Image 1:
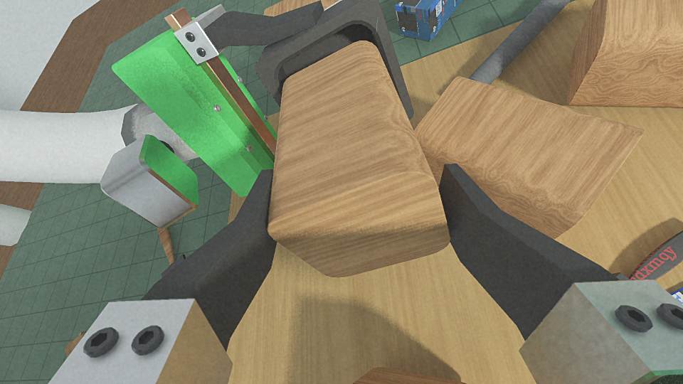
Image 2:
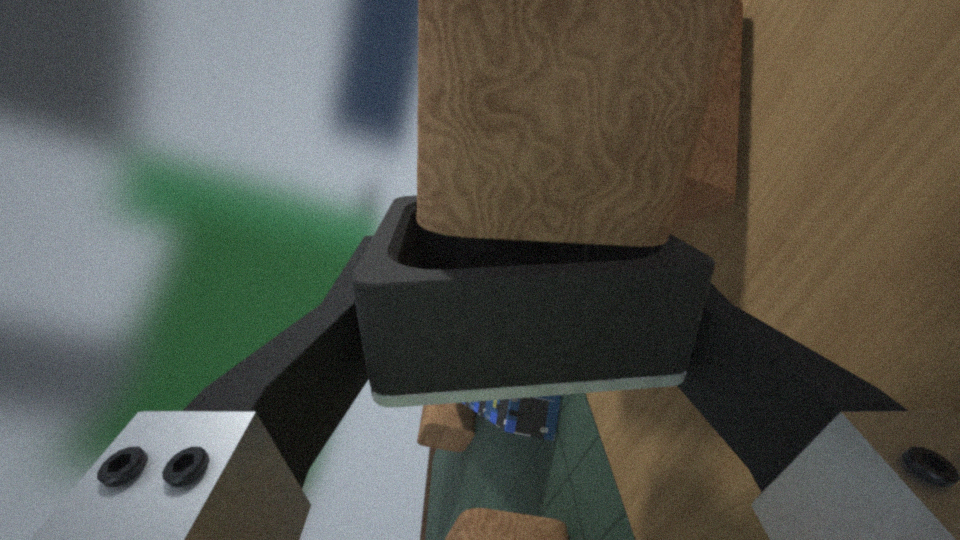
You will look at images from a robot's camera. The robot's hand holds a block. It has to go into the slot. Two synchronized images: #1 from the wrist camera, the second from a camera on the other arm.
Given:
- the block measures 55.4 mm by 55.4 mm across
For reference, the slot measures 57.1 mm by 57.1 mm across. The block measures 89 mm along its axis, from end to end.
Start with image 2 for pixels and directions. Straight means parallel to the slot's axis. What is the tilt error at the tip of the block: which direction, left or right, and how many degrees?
Left, 5°

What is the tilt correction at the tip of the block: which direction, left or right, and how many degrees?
Right, 5°

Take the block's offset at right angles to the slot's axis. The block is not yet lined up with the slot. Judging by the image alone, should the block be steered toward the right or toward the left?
Toward the left

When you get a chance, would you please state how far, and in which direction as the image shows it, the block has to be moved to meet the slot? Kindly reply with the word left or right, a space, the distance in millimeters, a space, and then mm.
left 4.3 mm
